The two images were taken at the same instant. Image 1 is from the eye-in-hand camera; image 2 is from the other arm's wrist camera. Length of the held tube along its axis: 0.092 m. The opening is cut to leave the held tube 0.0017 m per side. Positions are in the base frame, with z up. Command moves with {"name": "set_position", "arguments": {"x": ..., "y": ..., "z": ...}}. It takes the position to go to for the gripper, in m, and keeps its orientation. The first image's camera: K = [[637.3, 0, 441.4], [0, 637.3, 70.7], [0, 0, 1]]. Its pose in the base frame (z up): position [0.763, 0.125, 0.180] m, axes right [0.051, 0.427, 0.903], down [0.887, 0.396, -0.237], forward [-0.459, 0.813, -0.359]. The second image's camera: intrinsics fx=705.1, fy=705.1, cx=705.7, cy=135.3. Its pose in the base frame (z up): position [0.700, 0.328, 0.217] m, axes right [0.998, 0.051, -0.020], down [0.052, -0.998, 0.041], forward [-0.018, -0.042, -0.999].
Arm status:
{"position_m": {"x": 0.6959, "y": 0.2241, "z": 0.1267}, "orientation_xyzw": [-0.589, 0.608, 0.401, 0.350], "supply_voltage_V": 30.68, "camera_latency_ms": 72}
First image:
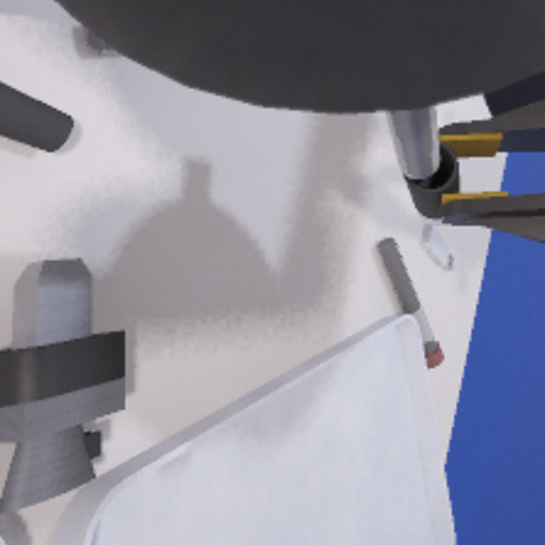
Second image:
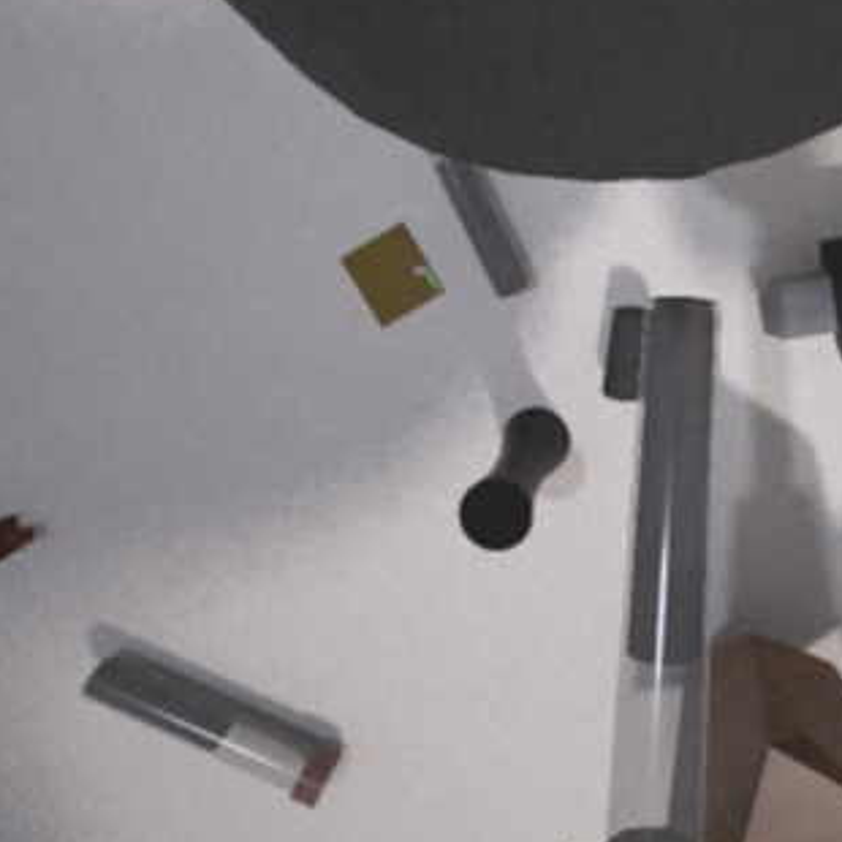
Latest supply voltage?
30.68 V
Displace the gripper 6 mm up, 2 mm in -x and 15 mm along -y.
{"name": "set_position", "arguments": {"x": 0.6939, "y": 0.2091, "z": 0.1327}}
